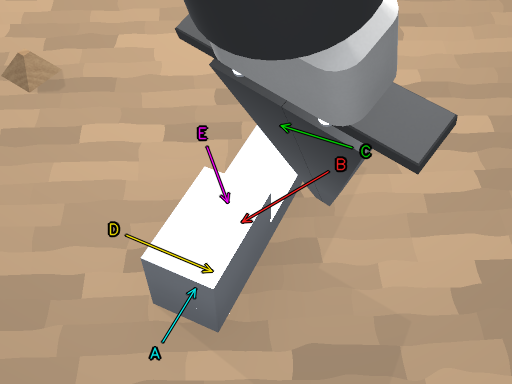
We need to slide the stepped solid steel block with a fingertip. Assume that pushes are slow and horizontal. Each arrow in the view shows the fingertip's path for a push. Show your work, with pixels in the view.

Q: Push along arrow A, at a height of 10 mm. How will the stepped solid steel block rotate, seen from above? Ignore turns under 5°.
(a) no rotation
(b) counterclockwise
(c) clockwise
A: Center of mass: (231, 221)
Path: (162, 341) to (195, 288)
The line of the push goes through the center of mass.
That leaves almost no lever to turn it.
Answer: a
